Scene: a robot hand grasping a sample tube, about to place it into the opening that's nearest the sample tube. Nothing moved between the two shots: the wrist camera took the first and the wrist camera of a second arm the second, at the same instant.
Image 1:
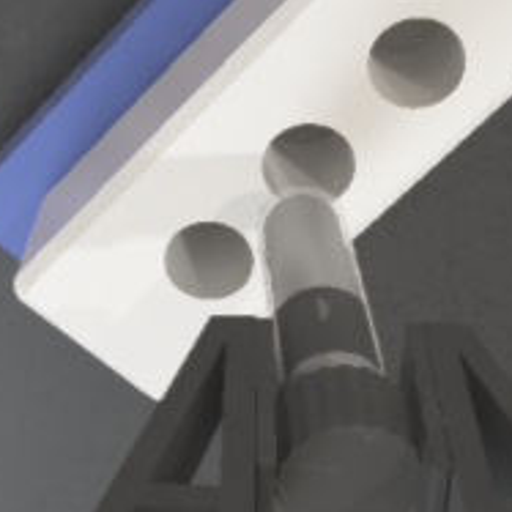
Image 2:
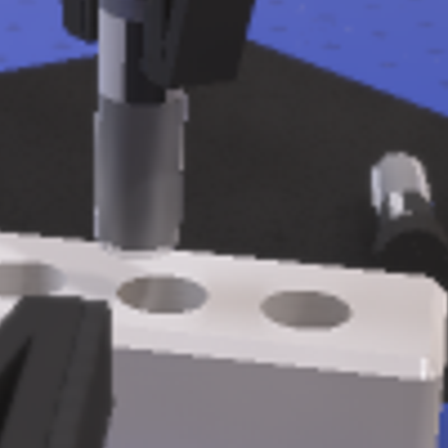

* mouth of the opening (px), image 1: (308, 166)
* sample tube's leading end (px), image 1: (300, 220)
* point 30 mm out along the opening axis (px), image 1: (319, 302)
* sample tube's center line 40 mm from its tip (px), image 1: (346, 466)
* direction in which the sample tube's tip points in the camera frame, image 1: [-0.04, -0.46, 0.88]
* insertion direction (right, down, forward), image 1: [0.03, -0.41, 0.91]
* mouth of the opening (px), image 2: (162, 294)
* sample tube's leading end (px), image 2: (137, 242)
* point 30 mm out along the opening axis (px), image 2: (174, 62)
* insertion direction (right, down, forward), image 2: [-0.07, 0.96, 0.28]
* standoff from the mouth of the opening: 7.2 mm
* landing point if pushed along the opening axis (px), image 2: (134, 296)
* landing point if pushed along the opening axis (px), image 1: (298, 191)

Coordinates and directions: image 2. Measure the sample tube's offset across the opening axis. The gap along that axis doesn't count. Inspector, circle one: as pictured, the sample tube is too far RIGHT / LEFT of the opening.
Left

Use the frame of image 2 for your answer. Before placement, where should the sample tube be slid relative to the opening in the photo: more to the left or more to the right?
It should be slid more to the right.

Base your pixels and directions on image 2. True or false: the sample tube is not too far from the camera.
True

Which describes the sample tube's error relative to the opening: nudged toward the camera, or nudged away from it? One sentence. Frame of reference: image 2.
It's nudged toward the camera.

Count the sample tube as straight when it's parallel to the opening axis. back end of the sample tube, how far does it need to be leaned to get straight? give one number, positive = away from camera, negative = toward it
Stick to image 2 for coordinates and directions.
+5°

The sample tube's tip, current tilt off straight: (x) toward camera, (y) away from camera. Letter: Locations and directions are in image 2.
y
